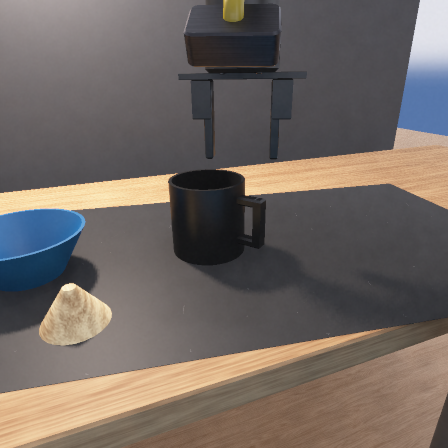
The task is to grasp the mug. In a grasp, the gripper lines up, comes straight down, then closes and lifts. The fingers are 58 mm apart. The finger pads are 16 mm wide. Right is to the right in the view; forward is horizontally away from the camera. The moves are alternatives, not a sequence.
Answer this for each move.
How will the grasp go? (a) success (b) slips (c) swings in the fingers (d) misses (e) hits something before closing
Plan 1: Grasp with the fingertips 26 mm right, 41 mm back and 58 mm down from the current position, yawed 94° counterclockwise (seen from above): b
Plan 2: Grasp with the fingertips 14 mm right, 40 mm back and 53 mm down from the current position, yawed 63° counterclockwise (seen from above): a
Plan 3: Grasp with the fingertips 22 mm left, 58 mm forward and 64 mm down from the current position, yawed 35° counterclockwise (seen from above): e
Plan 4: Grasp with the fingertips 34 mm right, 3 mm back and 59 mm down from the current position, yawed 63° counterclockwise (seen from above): e
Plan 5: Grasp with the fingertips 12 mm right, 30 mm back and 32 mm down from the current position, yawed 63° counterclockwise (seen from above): d
